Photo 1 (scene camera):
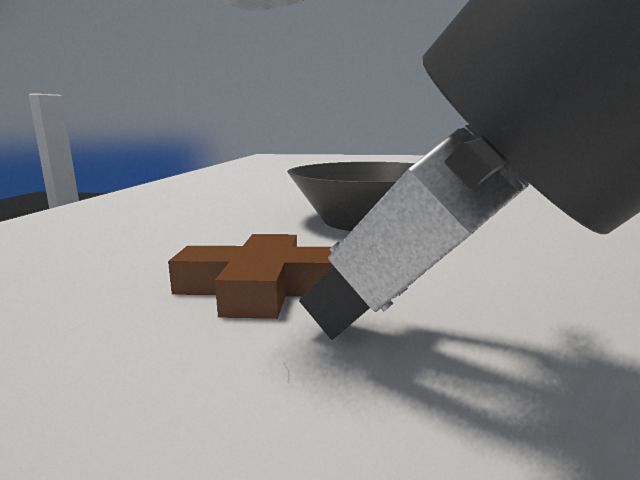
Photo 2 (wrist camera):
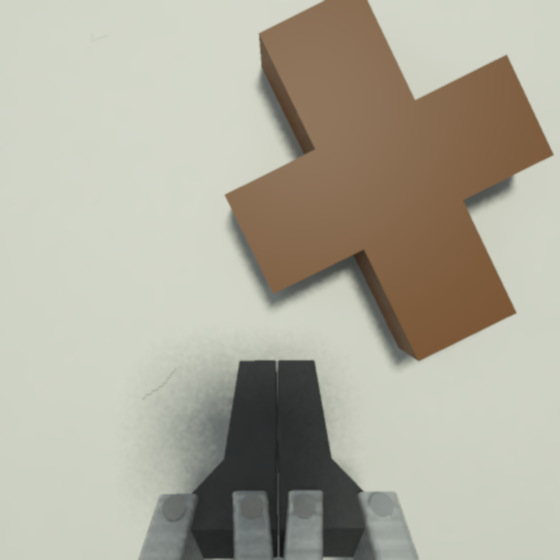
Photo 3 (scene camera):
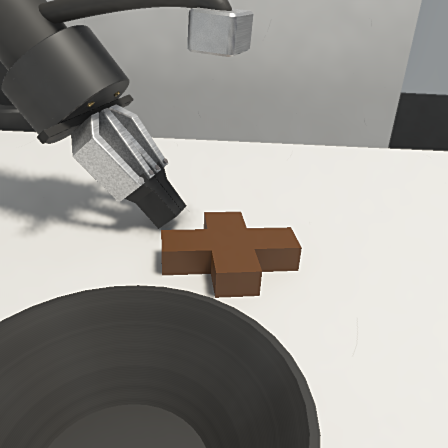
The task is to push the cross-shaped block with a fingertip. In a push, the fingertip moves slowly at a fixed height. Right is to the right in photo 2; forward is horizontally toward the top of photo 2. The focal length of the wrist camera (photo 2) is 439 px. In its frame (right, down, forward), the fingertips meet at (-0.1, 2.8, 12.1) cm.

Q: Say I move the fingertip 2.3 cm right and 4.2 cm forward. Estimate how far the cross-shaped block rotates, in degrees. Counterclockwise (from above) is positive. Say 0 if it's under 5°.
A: 0
